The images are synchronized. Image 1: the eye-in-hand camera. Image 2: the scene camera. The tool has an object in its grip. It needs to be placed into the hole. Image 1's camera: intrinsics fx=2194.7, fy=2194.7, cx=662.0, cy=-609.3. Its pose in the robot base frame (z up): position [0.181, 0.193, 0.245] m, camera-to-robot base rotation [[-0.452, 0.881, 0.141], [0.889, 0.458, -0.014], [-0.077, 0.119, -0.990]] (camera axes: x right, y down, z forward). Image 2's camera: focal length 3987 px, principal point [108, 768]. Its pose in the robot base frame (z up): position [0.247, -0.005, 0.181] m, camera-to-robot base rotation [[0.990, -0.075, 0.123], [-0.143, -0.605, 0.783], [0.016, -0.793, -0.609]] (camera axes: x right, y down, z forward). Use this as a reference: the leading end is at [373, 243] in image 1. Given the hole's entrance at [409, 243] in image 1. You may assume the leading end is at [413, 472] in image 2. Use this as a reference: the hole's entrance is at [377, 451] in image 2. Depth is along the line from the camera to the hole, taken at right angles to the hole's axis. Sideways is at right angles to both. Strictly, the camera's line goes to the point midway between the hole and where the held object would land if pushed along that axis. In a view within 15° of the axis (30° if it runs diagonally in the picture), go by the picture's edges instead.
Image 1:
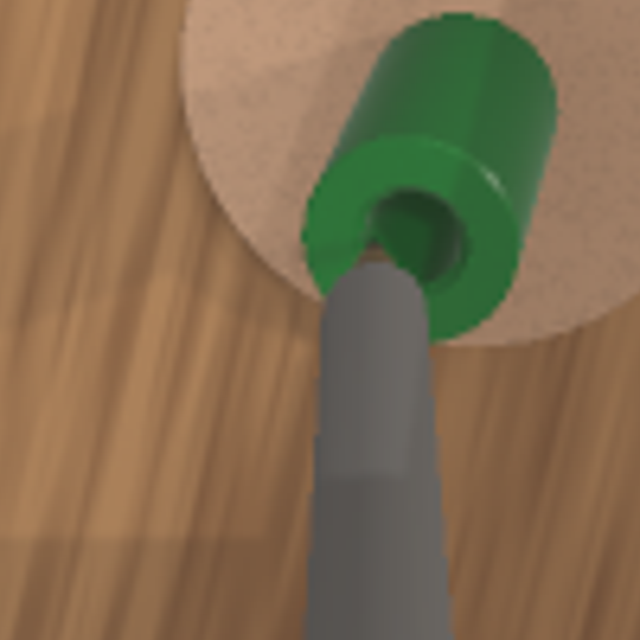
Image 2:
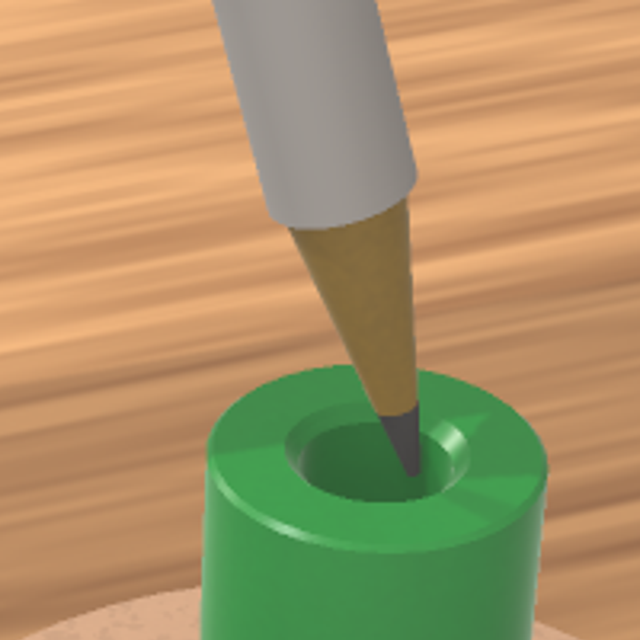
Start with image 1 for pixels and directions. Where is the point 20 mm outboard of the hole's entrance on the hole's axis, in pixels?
[367, 354]
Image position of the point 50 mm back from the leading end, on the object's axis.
[376, 450]
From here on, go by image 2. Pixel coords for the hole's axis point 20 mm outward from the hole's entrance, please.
[395, 177]
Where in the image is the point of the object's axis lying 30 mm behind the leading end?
[306, 49]
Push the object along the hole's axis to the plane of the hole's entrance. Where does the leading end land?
[413, 476]
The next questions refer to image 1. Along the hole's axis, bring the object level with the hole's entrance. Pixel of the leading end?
[373, 242]
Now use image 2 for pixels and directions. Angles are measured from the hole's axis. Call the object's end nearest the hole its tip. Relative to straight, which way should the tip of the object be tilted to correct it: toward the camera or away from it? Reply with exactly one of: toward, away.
away
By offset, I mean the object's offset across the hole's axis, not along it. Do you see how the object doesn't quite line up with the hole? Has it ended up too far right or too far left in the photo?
It's ended up too far right.
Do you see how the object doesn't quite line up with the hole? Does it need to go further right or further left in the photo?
It needs to go further left.
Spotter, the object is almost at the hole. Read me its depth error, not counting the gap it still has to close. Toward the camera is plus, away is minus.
+3 mm
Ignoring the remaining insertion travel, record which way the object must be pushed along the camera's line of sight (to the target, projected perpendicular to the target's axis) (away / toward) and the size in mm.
Away, 3 mm
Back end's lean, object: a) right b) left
b
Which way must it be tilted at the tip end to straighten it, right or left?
left
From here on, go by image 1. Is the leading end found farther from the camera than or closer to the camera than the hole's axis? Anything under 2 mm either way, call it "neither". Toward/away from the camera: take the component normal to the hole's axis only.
neither
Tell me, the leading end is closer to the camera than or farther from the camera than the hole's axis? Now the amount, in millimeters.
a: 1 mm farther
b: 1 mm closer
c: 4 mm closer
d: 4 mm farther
a
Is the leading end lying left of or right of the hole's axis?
left
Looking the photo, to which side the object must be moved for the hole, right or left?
Right
